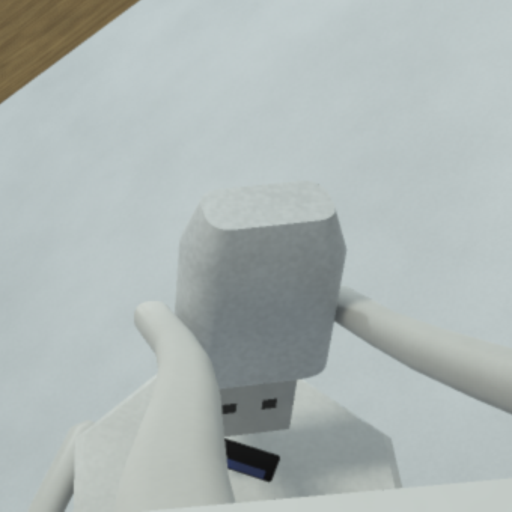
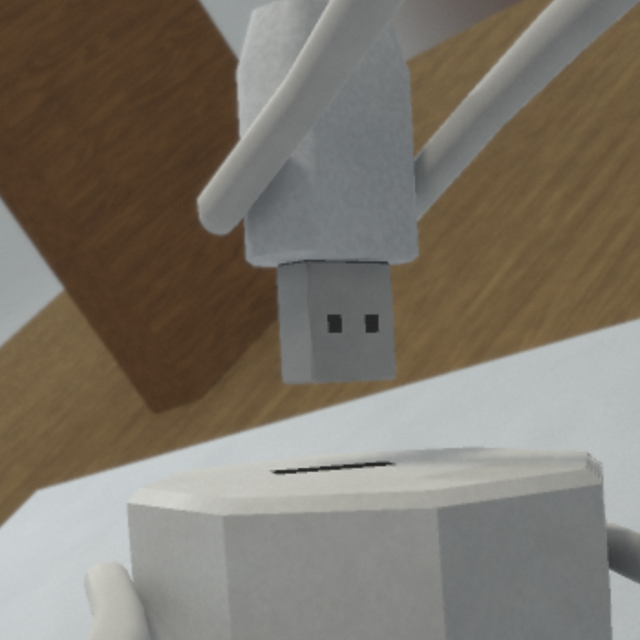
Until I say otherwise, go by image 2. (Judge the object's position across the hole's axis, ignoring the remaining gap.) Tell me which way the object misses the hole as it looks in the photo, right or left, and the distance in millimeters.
Right, 1.3 millimeters
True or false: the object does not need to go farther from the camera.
False
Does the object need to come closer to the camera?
No.
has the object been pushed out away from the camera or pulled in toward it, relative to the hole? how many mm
pulled in toward the camera, 0.7 mm
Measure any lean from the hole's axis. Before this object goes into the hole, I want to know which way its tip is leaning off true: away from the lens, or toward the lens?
Toward the lens
